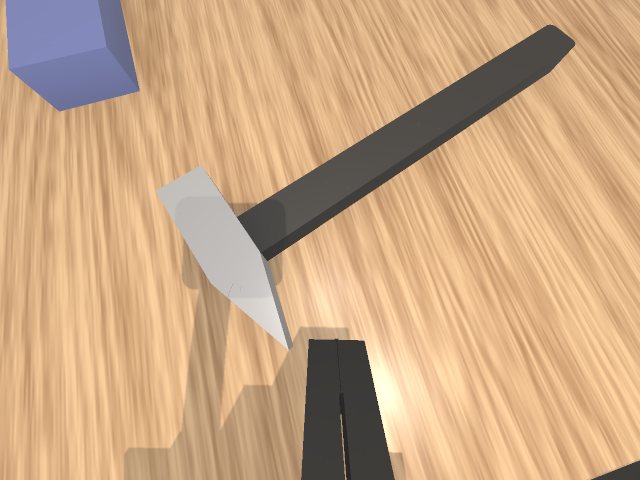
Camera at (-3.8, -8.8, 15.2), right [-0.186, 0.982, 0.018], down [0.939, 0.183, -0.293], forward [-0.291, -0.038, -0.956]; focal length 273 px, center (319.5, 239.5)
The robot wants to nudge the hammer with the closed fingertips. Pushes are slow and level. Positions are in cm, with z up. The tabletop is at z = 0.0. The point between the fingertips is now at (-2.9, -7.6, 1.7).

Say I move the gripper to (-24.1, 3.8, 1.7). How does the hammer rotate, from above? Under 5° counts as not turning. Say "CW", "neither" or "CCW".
neither

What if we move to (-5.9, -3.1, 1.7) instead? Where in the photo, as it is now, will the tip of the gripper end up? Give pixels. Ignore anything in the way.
(437, 302)
